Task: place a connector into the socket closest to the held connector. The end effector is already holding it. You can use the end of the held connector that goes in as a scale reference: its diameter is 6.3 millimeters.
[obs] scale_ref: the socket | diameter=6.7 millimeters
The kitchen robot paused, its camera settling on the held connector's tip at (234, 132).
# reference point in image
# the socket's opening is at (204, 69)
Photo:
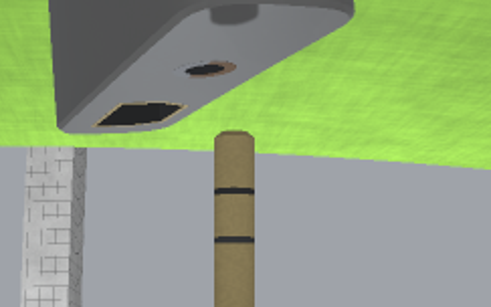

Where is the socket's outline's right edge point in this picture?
(224, 67)

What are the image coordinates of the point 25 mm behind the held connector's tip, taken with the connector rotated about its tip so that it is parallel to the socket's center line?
(249, 291)

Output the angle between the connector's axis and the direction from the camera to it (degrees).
80°

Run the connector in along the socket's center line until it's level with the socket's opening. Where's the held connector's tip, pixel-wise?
(226, 53)

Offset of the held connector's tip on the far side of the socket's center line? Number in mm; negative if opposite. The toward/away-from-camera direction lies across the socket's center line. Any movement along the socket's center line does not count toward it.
-9

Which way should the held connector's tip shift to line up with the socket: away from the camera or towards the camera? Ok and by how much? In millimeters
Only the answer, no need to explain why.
away, 9 mm

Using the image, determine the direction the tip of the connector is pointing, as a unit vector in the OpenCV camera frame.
[0.00, -0.99, -0.11]

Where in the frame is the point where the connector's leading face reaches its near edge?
(234, 130)

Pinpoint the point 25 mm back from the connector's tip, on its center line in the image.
(234, 292)
